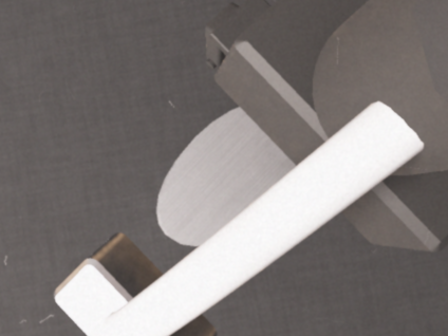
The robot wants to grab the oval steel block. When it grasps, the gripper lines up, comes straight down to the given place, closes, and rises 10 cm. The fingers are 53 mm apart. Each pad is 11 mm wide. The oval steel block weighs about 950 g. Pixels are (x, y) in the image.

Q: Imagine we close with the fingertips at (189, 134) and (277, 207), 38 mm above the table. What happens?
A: It's held firmly, and lifts cleanly.
